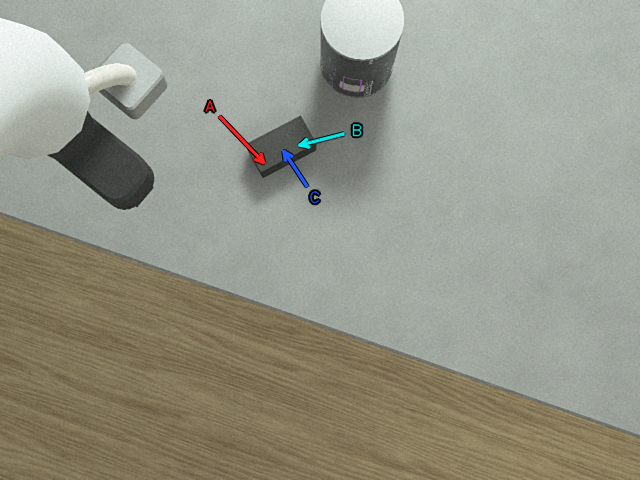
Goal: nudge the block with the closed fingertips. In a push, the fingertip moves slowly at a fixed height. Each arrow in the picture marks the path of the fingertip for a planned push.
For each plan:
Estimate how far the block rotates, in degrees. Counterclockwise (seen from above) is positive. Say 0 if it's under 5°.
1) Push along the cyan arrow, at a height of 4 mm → 0
